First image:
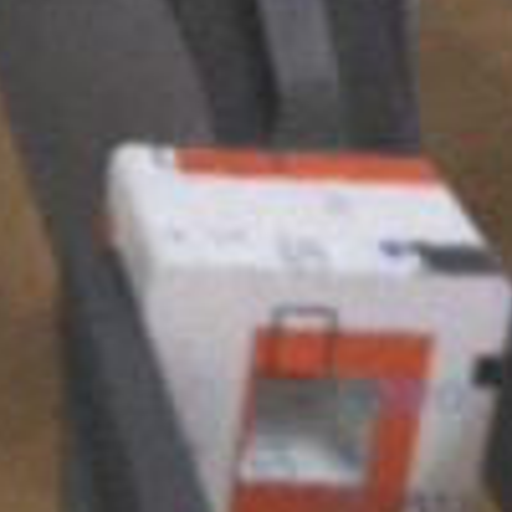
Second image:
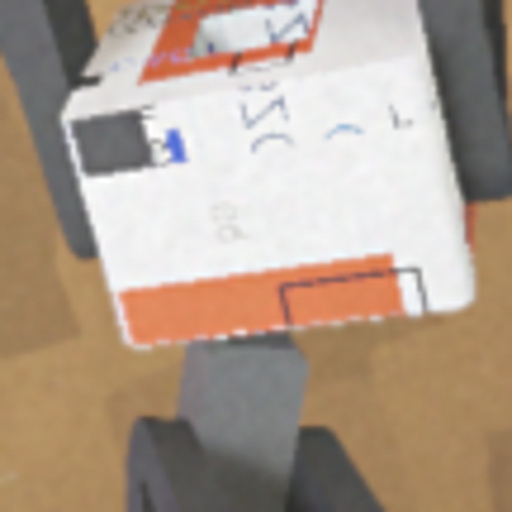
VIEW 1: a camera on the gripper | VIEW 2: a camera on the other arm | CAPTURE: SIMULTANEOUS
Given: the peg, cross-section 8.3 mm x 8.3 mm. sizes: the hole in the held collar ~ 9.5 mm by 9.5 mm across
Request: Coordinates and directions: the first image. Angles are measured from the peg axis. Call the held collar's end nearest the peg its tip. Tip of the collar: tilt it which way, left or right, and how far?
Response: 20° to the right

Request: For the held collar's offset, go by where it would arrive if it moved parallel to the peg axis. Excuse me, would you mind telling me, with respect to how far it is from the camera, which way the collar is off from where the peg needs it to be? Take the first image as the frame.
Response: Too far from the camera

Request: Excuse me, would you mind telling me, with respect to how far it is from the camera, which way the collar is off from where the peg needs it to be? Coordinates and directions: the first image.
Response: Too far from the camera

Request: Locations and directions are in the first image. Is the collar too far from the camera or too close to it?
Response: Too far from the camera, by 1.6 mm.

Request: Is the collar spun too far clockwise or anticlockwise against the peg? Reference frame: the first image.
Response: clockwise

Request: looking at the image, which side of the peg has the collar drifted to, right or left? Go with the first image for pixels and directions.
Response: left

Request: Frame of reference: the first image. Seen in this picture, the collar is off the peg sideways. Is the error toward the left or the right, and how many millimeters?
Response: Toward the left, 3.5 mm

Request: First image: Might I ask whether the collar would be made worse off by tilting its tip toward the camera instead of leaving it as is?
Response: No

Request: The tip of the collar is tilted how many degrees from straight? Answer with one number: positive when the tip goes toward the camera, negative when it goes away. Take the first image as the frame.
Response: -9°
